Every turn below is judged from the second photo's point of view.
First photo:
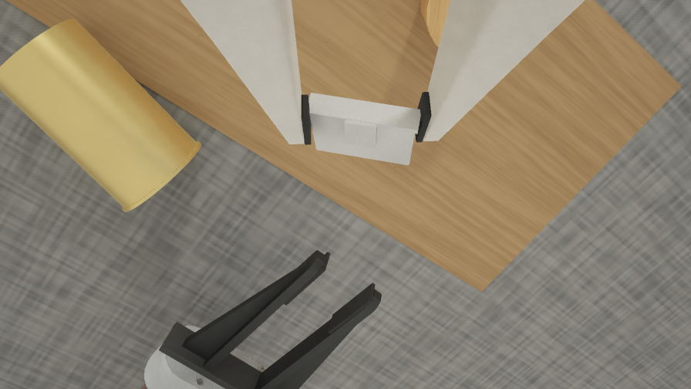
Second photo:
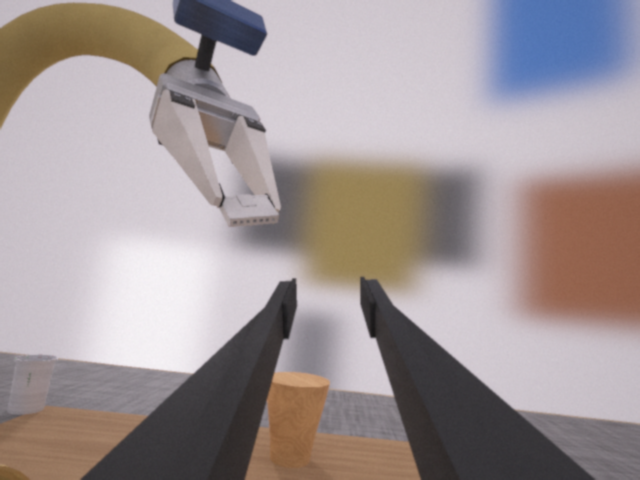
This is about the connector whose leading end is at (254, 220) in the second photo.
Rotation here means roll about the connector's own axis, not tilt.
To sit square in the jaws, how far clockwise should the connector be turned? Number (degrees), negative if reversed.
14
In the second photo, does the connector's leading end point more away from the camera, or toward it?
Toward
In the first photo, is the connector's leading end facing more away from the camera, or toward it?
Away
